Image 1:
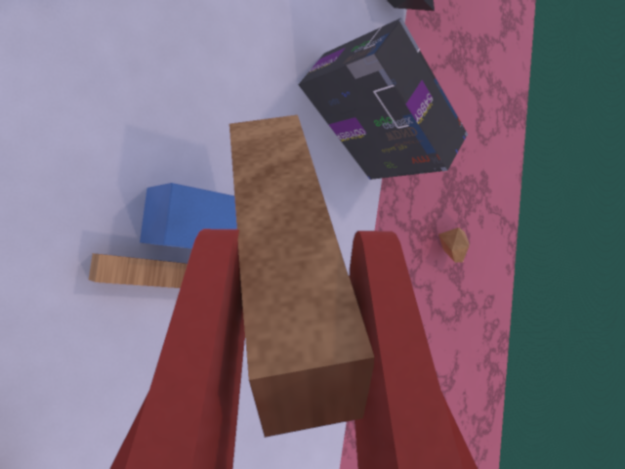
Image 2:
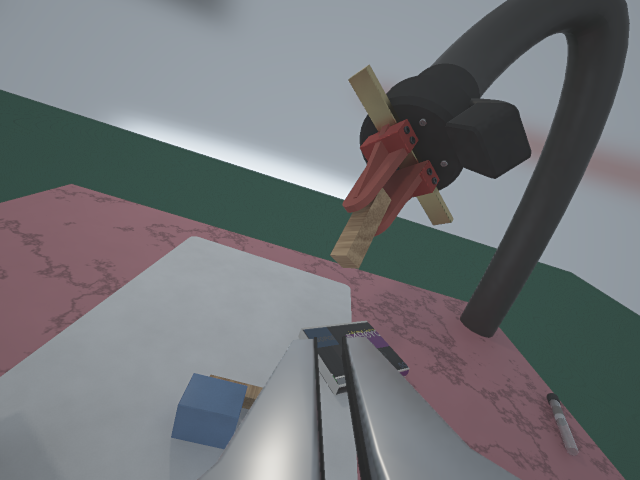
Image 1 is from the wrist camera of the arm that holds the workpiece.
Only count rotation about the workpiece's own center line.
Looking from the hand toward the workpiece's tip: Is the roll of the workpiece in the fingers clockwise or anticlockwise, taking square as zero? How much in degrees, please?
Anticlockwise, 5°

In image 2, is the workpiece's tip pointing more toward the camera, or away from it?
Toward
